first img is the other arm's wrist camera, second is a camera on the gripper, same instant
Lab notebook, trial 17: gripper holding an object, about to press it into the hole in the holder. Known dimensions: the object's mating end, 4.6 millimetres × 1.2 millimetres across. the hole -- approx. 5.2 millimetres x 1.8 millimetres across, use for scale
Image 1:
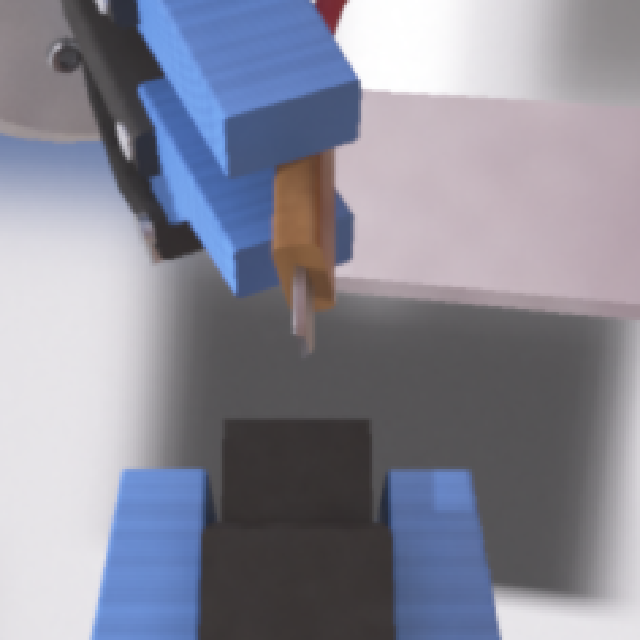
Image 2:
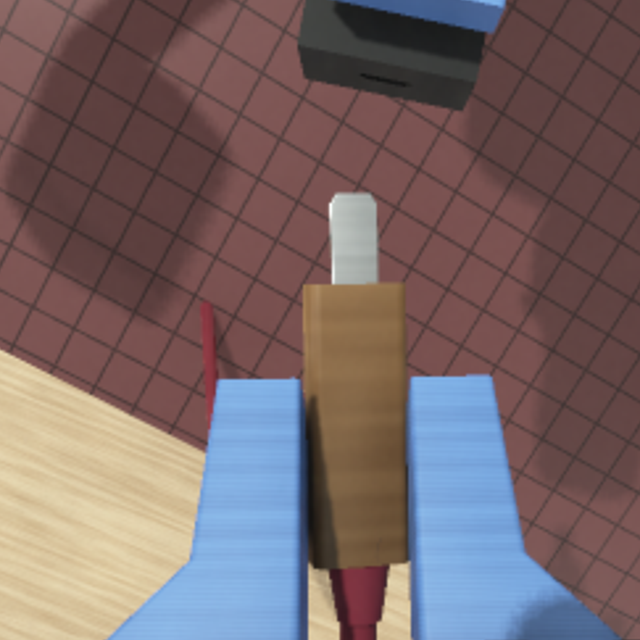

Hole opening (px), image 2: (385, 80)
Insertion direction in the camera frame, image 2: [0.19, -0.98, -0.09]
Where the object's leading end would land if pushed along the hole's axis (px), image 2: (373, 79)

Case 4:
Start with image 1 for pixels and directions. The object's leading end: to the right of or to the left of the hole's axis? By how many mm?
Right, 0.6 mm

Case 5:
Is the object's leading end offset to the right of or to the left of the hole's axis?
Right
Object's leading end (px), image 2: (352, 193)
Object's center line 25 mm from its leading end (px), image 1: (306, 168)
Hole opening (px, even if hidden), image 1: (297, 454)

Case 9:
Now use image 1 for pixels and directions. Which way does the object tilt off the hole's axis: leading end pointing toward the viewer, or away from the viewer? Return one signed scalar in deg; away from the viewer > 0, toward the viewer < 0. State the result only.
-12

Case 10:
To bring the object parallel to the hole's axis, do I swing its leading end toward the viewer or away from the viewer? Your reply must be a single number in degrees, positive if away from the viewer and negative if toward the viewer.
12
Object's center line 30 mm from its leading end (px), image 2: (357, 498)

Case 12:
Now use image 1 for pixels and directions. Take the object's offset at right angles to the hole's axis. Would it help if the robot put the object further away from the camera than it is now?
Yes

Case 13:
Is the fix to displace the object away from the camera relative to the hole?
Yes

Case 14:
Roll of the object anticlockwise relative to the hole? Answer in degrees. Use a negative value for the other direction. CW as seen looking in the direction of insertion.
-13

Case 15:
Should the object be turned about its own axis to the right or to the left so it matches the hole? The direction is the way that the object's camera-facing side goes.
Right
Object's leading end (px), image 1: (303, 346)
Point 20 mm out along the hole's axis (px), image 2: (346, 287)
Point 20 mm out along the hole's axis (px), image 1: (297, 271)
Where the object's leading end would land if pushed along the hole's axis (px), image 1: (303, 450)

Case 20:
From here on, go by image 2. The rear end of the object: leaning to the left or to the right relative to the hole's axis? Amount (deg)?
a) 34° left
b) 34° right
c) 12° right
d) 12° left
c
